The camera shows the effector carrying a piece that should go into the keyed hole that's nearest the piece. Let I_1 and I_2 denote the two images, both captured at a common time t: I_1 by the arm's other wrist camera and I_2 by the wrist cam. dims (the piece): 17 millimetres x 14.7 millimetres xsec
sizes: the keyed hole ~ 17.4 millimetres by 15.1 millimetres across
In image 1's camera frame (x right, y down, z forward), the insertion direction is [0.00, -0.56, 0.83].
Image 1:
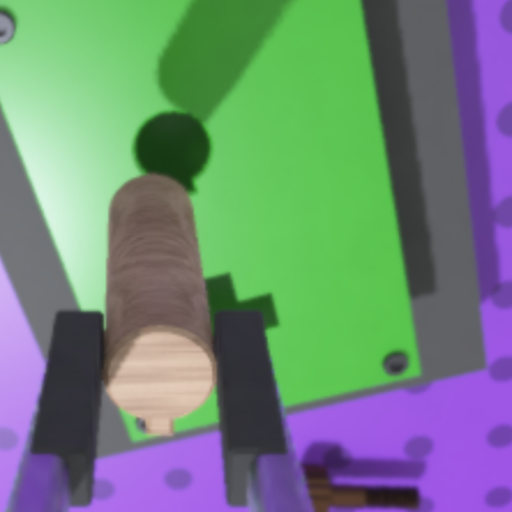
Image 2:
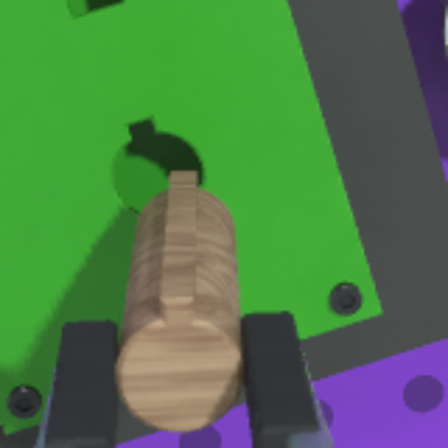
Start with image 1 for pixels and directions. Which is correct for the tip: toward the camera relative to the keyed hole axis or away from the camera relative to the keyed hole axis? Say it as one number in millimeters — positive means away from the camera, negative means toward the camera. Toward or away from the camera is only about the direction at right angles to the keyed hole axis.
0

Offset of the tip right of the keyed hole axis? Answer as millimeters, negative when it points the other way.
-4

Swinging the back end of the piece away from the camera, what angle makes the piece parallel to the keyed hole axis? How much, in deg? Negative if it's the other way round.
0

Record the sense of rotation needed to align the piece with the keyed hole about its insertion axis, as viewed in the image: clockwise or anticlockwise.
anticlockwise
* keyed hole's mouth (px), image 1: [172, 149]
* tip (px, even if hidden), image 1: [150, 213]
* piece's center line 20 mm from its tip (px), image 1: [154, 267]
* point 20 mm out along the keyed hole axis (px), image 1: [173, 189]
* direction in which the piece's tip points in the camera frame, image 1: [-0.03, -0.56, 0.83]
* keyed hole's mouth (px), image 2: [158, 177]
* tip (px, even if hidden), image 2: [185, 232]
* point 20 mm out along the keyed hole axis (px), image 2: [158, 216]
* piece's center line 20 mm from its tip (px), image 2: [183, 281]
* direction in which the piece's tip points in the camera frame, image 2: [-0.11, -0.31, 0.94]
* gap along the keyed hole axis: 29 mm
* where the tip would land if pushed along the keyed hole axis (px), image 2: [182, 173]
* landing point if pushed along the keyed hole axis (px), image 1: [151, 152]
